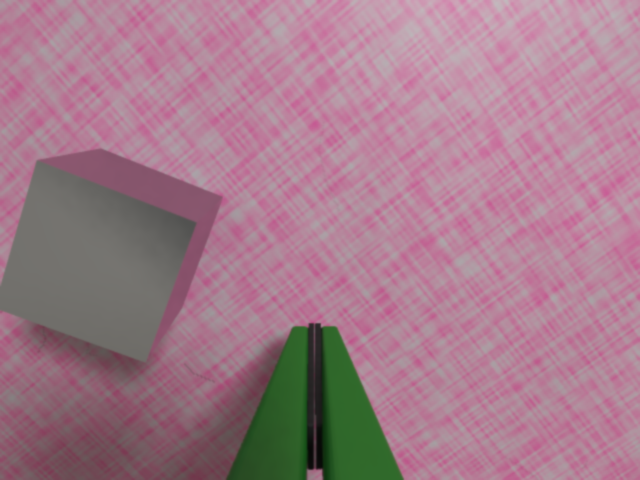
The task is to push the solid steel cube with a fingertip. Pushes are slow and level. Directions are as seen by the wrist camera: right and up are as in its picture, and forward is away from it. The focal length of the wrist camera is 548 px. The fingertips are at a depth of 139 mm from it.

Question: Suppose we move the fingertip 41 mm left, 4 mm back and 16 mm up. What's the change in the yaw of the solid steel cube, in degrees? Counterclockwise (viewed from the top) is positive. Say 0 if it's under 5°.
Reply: -23

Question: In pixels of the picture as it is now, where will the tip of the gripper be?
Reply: (148, 281)

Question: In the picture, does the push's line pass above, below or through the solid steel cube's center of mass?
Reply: Below it
